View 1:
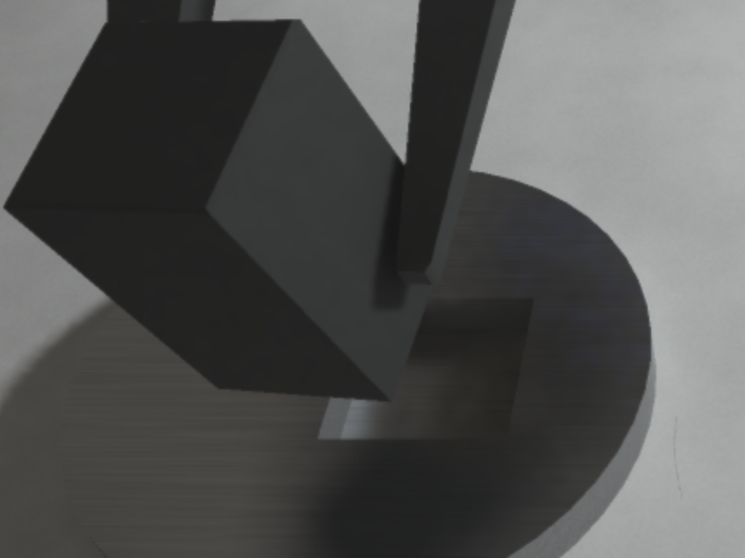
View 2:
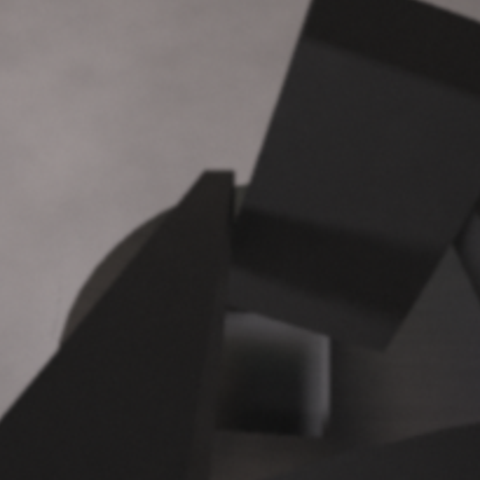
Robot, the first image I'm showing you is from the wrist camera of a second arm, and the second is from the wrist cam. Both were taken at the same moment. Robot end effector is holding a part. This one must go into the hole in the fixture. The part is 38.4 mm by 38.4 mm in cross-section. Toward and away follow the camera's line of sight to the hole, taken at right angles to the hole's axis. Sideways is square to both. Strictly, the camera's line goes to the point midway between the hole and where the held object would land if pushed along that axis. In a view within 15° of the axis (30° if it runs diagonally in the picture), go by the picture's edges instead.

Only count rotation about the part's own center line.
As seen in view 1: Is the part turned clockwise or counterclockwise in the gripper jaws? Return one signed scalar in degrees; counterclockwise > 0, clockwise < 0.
-10
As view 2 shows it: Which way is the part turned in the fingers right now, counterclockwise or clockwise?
clockwise
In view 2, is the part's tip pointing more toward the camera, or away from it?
away
